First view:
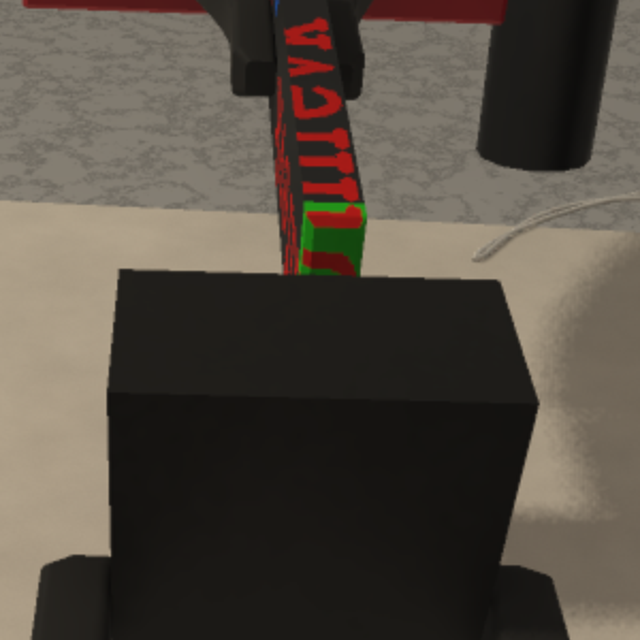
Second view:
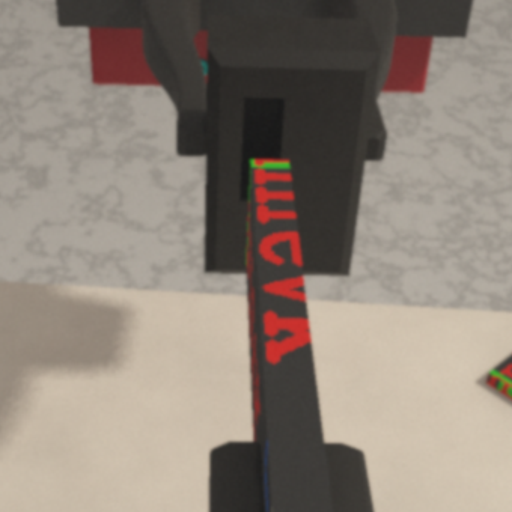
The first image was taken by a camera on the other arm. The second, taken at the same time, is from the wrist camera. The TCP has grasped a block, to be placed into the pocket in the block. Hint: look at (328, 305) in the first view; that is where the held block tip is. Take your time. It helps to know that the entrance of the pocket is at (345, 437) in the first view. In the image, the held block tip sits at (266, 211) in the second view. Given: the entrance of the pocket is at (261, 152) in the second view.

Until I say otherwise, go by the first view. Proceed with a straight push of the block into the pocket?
Yes. It's lined up and straight, so slide it straight in.
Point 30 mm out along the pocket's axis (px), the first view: (322, 260)
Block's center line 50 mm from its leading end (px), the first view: (301, 94)
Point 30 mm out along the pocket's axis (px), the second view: (268, 239)
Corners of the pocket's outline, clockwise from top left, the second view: (244, 97), (285, 98), (277, 202), (239, 201)
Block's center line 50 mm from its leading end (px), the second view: (282, 418)
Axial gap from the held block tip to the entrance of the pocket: 21.3 mm
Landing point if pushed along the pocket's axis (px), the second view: (261, 152)
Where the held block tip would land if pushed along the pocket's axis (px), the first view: (345, 437)

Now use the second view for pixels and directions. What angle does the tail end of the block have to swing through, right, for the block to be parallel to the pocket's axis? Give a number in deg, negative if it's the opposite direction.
0
